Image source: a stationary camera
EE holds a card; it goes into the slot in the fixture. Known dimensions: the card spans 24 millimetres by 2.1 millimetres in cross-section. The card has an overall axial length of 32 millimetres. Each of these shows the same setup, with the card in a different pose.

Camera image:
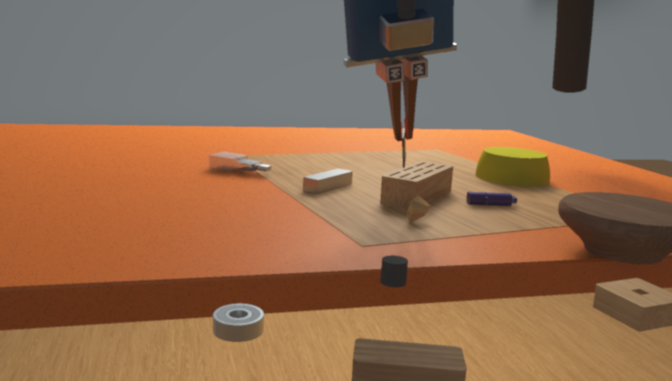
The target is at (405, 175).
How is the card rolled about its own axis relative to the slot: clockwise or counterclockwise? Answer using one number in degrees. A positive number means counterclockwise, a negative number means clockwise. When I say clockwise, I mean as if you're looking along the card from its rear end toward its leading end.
21
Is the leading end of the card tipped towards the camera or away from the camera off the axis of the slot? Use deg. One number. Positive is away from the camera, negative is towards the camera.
15
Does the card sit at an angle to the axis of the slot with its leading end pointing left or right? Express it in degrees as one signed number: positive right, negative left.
6
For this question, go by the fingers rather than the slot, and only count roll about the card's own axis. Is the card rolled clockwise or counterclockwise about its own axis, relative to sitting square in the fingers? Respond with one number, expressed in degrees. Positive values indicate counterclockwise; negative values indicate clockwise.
-23
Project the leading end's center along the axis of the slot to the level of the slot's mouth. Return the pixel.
(403, 175)

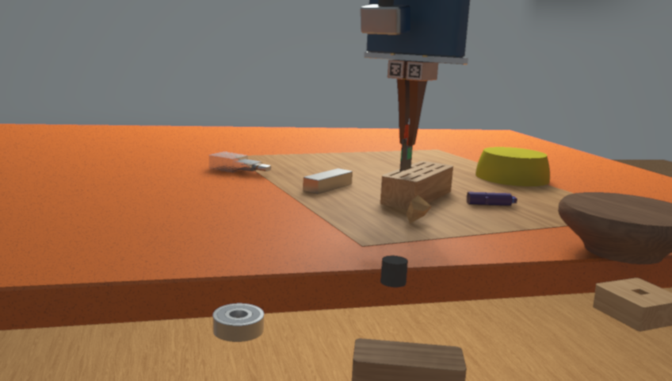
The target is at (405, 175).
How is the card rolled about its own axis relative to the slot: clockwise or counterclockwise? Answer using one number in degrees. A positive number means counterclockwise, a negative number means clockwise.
0
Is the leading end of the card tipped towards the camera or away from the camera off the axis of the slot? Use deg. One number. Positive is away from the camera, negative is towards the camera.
0
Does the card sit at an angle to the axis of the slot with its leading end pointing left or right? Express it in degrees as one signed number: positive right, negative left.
0
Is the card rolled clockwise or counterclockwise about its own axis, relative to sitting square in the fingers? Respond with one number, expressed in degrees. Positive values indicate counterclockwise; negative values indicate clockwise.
4
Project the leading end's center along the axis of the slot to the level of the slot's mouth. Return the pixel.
(404, 175)

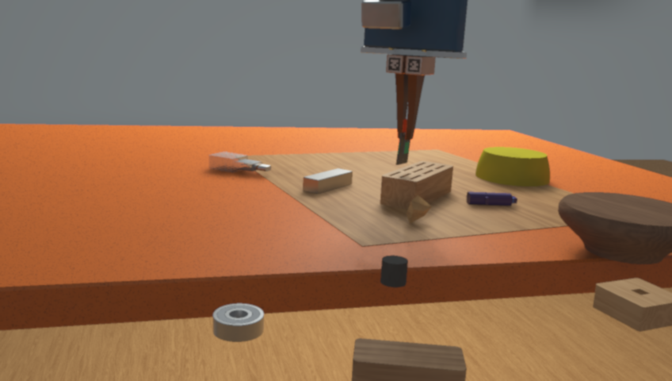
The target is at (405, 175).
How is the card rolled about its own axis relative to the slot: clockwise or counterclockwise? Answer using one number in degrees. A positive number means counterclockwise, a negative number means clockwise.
0
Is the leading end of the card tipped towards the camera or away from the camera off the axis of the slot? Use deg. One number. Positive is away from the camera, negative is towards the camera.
-2
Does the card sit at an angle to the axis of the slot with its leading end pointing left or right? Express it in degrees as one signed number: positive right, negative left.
-4
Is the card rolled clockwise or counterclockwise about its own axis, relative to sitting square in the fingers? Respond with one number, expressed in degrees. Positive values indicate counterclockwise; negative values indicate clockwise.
0
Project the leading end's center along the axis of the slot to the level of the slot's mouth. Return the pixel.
(400, 174)

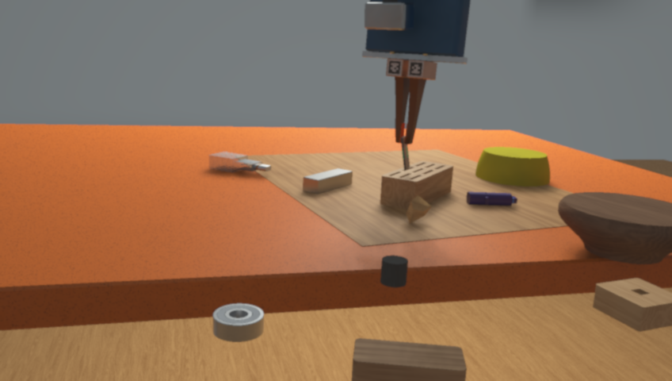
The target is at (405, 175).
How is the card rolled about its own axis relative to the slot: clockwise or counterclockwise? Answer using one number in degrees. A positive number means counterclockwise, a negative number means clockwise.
15
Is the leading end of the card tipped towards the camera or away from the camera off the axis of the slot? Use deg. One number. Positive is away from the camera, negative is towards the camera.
-5
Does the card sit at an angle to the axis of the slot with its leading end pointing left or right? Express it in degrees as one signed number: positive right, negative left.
11
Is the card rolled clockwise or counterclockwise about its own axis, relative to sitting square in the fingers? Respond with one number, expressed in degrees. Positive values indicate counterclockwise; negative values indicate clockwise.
15
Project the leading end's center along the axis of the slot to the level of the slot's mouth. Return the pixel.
(406, 175)

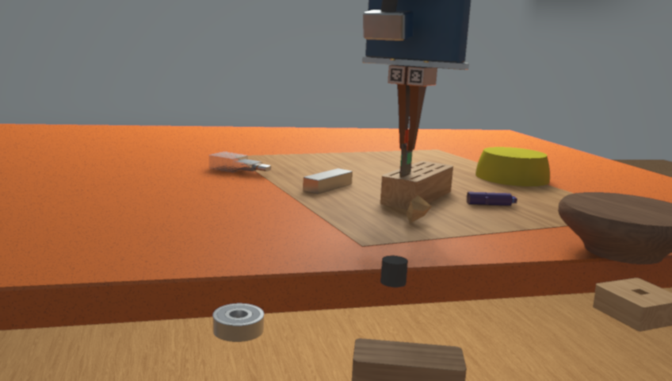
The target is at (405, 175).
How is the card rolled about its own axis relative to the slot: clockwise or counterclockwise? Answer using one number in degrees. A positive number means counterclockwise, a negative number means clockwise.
0
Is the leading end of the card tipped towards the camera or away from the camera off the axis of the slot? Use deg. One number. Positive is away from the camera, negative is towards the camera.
0
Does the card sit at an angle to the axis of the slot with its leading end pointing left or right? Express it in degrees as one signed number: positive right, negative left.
0
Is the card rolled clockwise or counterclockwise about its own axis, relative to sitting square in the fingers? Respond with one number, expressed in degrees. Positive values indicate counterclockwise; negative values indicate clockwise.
0
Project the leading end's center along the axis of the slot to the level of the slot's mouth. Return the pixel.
(405, 175)
